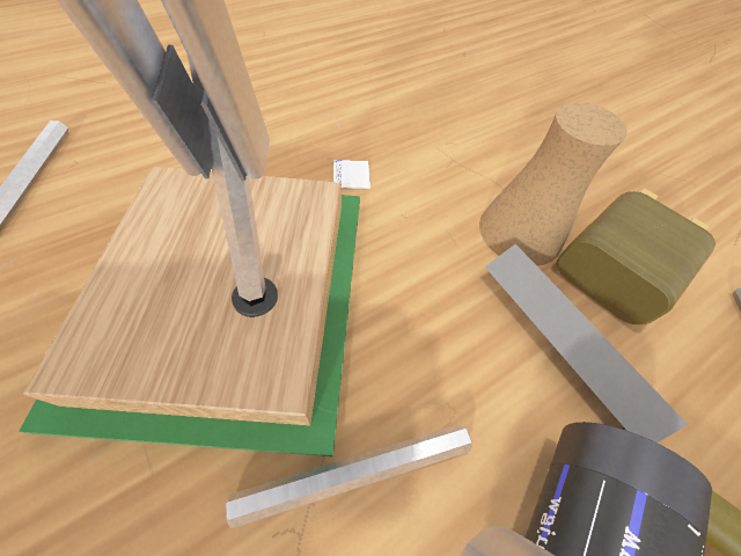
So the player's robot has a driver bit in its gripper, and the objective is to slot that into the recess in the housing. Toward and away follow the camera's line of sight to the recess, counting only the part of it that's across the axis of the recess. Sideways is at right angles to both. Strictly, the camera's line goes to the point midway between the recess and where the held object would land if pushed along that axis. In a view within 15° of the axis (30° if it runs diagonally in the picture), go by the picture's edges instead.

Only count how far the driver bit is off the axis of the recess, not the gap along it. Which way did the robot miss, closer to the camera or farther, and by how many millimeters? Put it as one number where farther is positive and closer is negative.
-1.4 mm
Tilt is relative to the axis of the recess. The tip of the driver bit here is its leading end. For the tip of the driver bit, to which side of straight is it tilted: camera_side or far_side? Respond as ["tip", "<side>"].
["tip", "camera_side"]
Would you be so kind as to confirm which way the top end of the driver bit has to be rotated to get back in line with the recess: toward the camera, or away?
Toward
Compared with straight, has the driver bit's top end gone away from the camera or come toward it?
Away
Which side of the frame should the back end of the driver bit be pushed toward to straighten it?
Left
